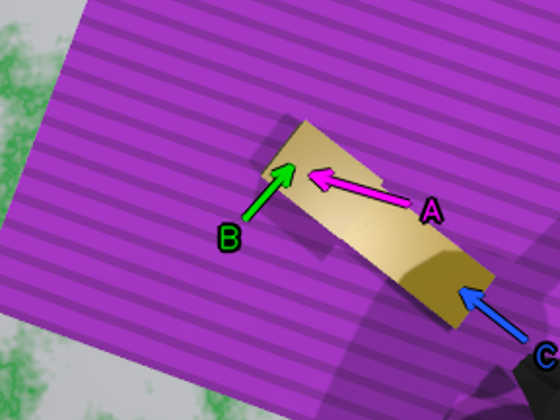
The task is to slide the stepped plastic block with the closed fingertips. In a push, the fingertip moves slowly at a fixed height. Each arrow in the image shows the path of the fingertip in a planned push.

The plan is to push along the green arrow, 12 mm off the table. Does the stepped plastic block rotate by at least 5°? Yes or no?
Yes
